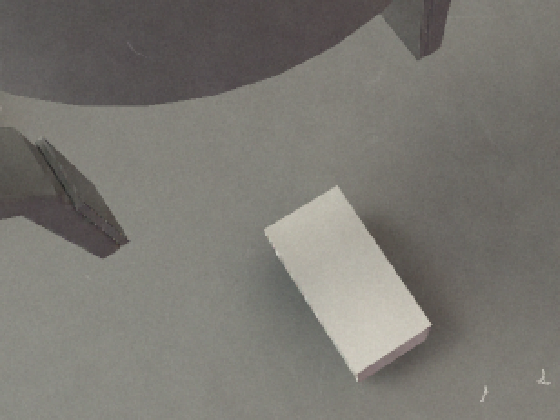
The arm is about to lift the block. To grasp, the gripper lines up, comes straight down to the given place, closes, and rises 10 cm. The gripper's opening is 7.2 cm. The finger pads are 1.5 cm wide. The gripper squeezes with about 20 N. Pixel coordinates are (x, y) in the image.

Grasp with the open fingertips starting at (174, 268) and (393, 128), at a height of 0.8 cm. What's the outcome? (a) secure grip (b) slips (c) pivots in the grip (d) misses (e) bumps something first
d
